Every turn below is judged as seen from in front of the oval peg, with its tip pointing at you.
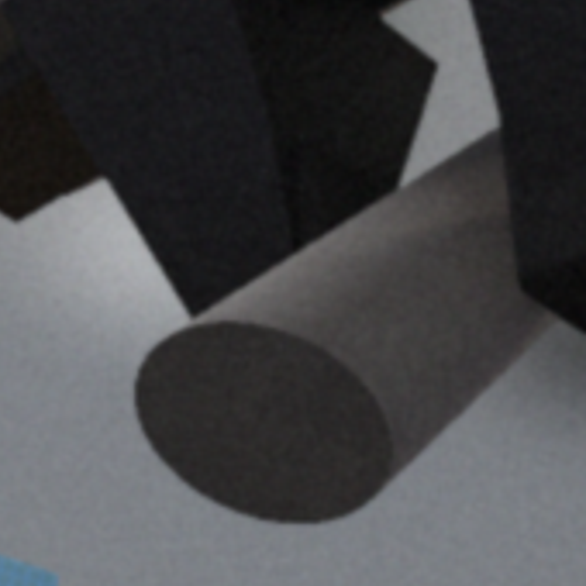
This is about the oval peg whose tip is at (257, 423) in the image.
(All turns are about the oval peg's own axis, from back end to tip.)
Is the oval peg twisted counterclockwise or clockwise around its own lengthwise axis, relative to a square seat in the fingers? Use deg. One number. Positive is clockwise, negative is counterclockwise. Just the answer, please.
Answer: 30.9

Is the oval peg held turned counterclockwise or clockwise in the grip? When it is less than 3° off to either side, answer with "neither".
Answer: Clockwise
